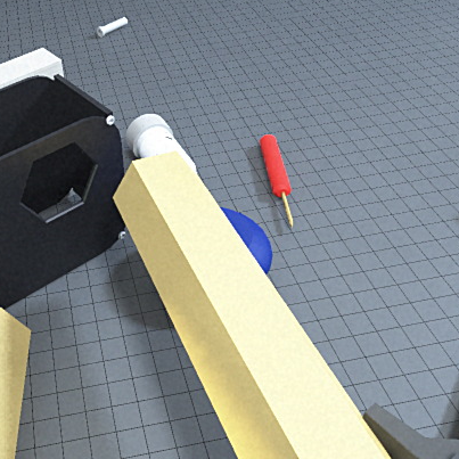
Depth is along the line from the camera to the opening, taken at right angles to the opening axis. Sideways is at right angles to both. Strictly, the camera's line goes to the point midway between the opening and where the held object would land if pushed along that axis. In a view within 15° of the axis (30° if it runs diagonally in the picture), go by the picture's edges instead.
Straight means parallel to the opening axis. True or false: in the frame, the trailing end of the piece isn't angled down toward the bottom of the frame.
False

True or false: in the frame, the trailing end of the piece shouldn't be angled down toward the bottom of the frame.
True

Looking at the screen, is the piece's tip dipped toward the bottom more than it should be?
No

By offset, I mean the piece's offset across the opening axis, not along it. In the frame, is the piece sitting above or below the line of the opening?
Above

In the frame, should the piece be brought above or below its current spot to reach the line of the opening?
Below

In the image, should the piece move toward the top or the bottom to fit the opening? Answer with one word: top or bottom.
bottom

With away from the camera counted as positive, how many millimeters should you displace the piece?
-15.1 mm

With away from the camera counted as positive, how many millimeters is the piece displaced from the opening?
15.1 mm

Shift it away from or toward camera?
Toward

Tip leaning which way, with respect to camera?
Away from the camera.

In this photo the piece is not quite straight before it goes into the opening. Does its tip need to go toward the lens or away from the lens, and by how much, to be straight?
Toward the lens, 8°

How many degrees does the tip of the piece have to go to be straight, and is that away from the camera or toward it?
8°, toward the camera
